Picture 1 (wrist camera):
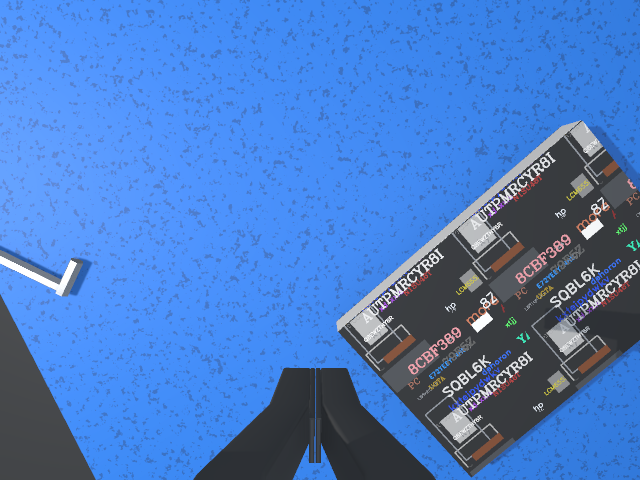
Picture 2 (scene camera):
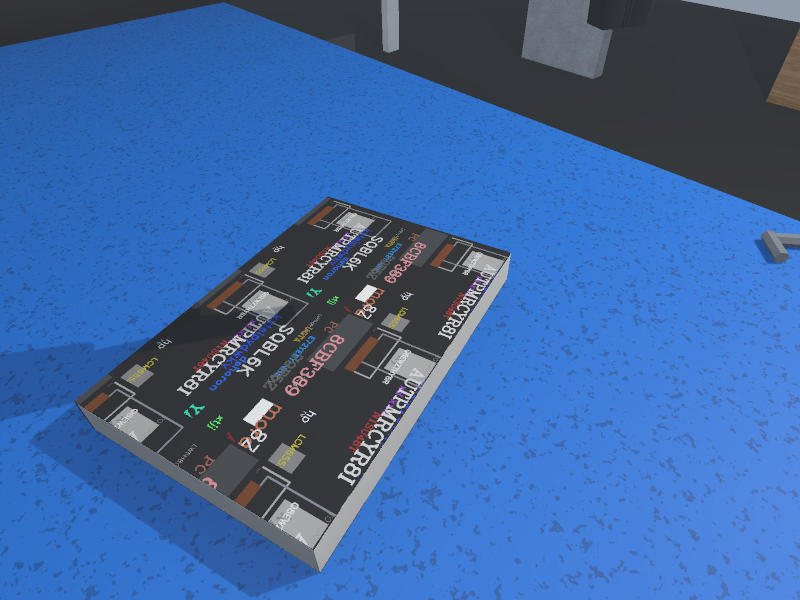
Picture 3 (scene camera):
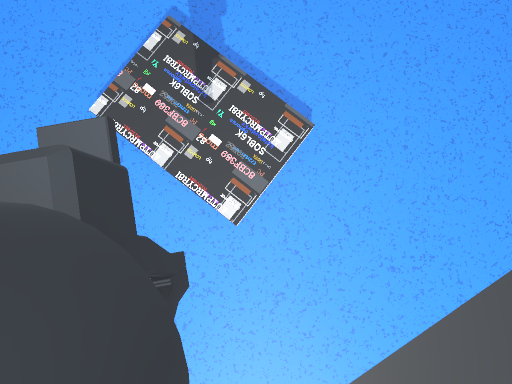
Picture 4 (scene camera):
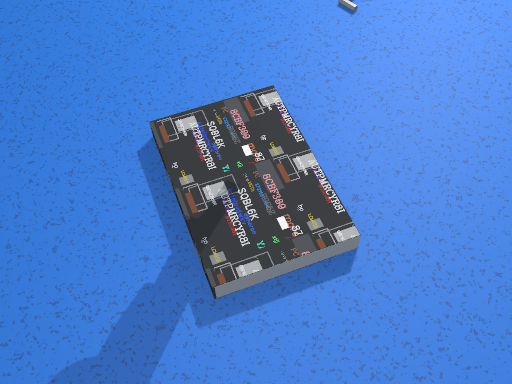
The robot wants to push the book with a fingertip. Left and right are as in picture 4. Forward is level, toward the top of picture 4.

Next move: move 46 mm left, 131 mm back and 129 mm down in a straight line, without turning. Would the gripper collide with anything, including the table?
No.
